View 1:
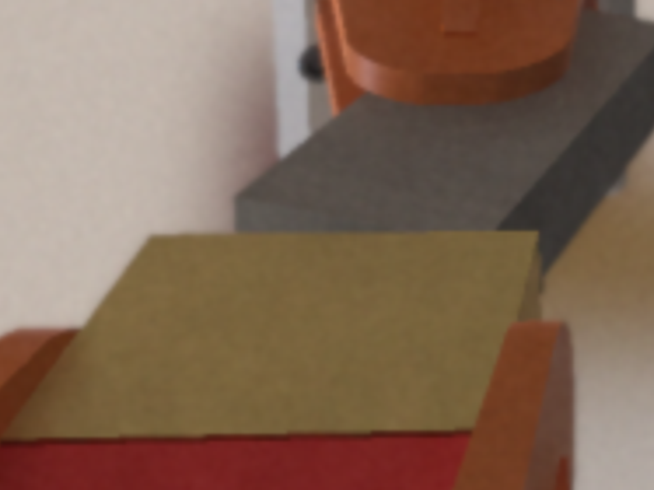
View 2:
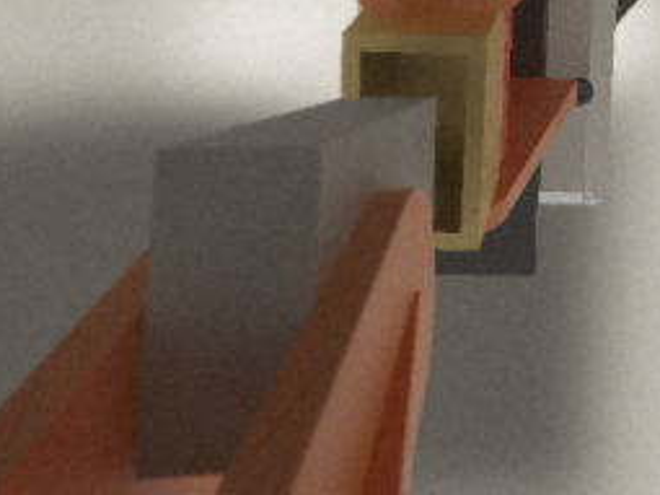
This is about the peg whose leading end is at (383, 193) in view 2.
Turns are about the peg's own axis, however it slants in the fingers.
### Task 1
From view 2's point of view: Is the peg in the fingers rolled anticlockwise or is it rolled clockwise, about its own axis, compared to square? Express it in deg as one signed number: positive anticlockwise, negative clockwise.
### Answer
0
